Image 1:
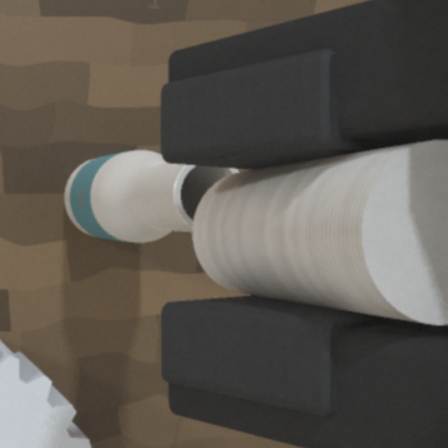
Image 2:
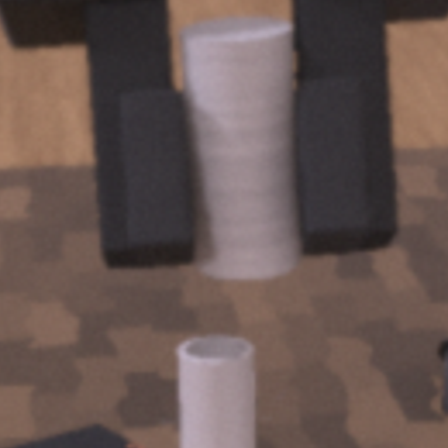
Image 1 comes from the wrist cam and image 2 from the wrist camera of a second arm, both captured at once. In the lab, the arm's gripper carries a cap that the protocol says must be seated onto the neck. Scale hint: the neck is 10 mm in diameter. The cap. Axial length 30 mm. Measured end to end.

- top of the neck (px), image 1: (210, 194)
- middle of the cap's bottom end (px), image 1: (248, 232)
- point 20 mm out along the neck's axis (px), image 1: (297, 191)
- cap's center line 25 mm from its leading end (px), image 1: (400, 232)
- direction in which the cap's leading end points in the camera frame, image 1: [-0.22, 0.00, 0.98]
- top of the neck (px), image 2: (215, 348)
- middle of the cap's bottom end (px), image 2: (248, 264)
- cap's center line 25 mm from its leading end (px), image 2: (237, 67)
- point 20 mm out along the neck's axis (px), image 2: (211, 198)
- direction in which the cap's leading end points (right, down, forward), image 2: [0.06, 0.86, 0.50]
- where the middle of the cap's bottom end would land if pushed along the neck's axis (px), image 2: (249, 349)
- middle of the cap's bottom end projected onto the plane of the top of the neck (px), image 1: (203, 229)

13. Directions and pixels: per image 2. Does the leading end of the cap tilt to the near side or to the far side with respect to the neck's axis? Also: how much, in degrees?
0°

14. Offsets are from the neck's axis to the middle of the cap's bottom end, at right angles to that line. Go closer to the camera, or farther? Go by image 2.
Farther.

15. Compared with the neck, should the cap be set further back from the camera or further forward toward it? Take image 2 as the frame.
Further back

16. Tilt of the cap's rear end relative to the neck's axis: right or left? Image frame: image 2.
left

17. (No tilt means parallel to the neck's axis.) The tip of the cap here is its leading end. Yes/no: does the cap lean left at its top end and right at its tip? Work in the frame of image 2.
yes

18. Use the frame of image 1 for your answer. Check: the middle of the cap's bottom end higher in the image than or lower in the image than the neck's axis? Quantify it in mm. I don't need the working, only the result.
lower, 4.5 mm

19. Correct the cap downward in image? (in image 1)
No
